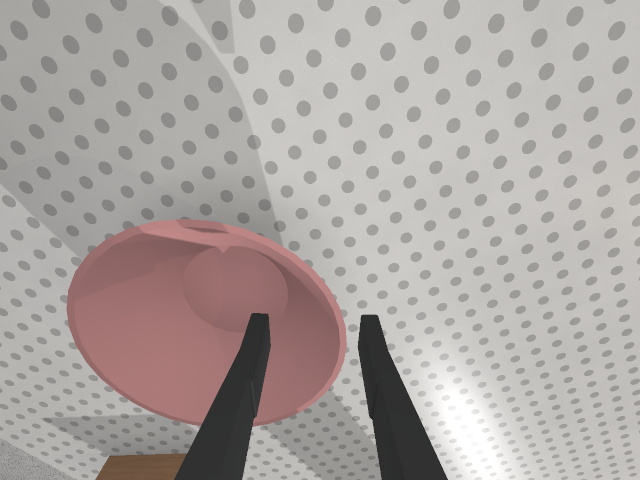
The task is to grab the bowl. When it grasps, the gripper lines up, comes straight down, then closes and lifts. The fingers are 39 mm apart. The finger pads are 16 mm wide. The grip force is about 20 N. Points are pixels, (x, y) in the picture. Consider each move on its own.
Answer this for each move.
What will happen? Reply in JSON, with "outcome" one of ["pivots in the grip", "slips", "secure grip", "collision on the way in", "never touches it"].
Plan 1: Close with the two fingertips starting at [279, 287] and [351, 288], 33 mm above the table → {"outcome": "pivots in the grip"}
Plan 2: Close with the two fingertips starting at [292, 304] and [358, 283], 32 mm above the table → {"outcome": "pivots in the grip"}
